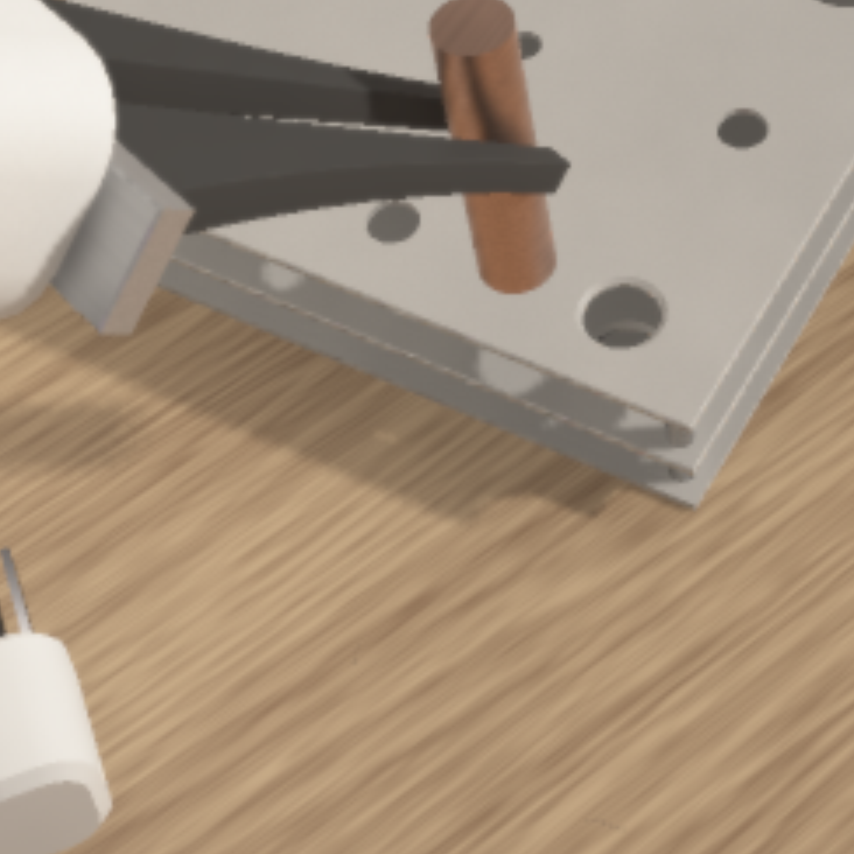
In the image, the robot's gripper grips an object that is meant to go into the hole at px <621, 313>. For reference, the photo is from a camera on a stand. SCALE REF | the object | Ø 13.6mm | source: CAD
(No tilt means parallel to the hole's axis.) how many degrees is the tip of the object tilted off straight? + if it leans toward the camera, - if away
+3°
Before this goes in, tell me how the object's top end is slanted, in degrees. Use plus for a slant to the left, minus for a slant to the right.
+2°
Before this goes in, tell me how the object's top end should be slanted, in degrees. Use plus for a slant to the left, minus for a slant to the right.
-2°
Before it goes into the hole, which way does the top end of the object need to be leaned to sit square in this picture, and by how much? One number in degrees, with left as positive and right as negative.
-2°
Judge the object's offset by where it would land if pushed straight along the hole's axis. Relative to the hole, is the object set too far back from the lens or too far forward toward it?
Too far forward toward the lens, 1.6 mm.
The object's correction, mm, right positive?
17.1 mm
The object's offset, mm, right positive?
-17.1 mm
